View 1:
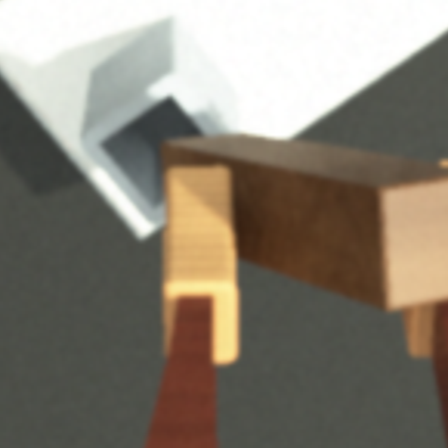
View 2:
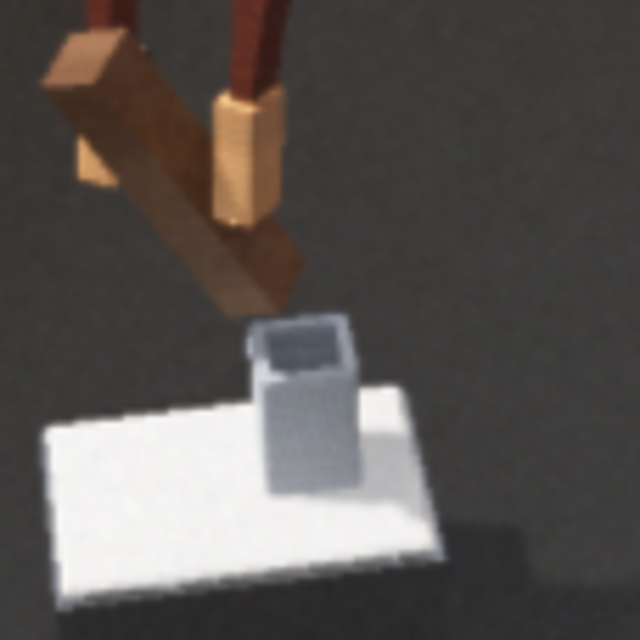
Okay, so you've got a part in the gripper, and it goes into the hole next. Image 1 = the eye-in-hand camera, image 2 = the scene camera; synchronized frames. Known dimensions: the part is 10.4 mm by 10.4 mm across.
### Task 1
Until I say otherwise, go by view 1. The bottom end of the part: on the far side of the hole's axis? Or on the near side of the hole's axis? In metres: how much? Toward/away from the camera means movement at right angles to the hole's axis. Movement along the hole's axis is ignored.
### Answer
0.0008 m to the near side
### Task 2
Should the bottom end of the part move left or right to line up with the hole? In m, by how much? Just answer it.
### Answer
0.0051 m left
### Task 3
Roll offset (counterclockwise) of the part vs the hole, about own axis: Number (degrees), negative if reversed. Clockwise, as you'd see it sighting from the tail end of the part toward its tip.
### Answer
-35.7
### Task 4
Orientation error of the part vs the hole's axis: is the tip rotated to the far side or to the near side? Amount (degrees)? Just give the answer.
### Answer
19.5° to the far side
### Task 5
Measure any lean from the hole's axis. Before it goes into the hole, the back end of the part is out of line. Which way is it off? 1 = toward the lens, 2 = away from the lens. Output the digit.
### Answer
1
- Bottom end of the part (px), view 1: (205,181)
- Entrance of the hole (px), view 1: (162,152)
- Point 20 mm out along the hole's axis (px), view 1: (160,229)
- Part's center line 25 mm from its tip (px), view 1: (300,206)
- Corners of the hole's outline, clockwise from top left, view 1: (97,143), (171,92), (226,160), (153,210)
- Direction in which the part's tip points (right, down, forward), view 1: [-0.41, -0.01, 0.91]
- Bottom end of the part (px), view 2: (268,289)
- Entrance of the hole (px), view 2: (303,348)
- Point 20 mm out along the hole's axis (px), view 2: (297,239)
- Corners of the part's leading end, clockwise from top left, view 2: (255,263), (308,261), (281,315), (227,317)
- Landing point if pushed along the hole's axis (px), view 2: (271,342)
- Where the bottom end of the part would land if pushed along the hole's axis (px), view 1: (204,145)
